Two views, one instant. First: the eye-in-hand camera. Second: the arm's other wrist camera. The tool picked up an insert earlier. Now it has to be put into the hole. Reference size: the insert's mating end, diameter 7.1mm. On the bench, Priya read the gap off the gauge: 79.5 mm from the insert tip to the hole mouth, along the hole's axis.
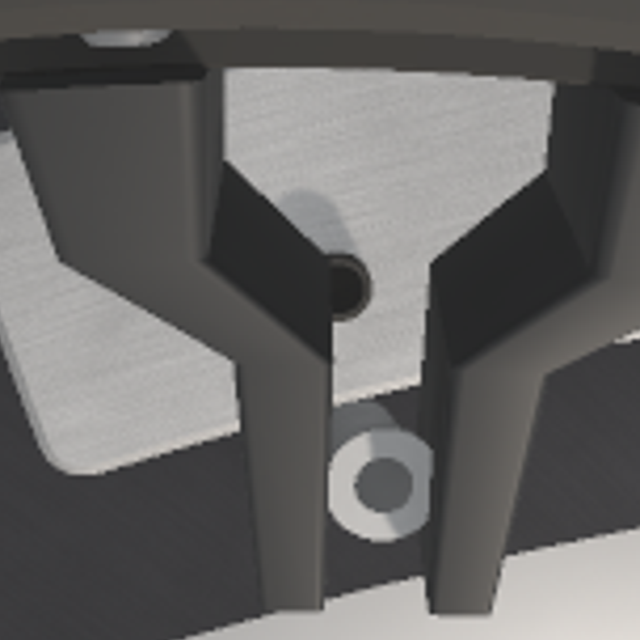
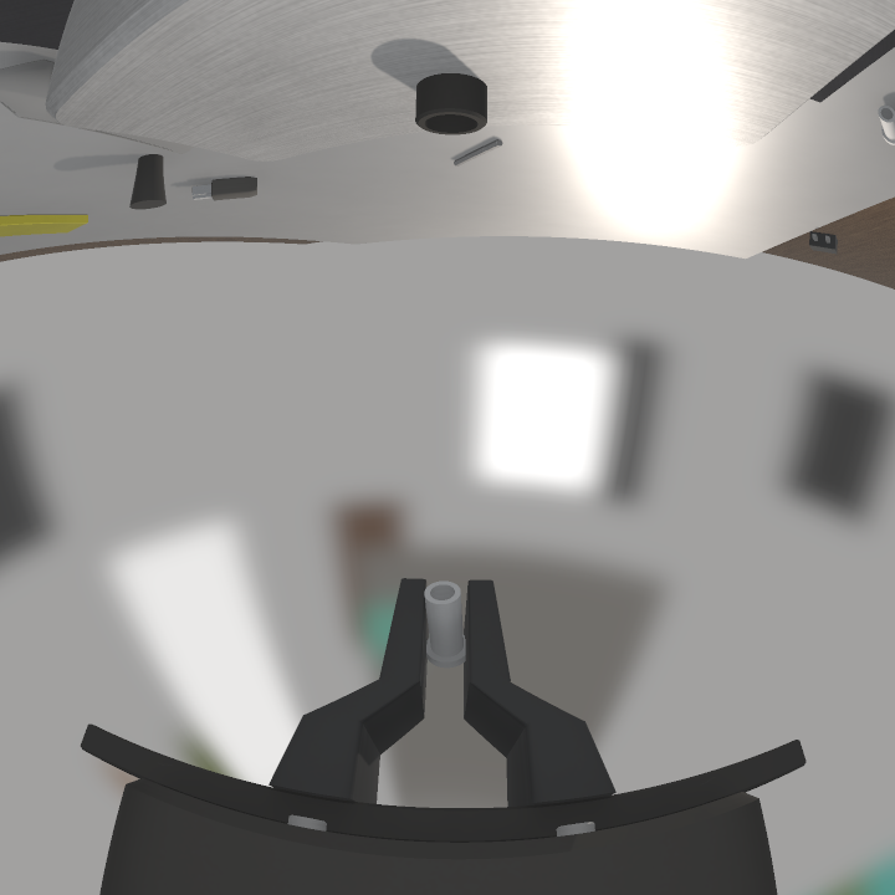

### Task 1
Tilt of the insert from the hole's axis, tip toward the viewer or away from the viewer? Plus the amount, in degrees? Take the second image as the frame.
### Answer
0°
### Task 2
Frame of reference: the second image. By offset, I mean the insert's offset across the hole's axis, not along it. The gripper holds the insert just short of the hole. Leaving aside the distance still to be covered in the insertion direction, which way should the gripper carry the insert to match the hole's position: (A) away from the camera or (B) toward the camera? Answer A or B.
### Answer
B
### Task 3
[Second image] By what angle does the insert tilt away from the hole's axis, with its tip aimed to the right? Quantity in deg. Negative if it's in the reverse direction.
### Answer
-4
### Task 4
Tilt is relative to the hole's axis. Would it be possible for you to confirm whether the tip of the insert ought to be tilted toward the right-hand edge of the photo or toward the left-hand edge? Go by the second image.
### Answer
It ought to be tilted toward the right-hand edge.
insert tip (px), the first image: (358, 436)
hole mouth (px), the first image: (337, 289)
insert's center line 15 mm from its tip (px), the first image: (379, 477)
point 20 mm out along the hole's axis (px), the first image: (342, 309)
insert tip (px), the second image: (442, 592)
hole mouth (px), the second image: (451, 124)
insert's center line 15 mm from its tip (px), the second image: (447, 643)
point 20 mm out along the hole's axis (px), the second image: (448, 256)
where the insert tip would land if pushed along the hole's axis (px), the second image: (450, 131)
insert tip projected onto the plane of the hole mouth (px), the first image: (335, 311)
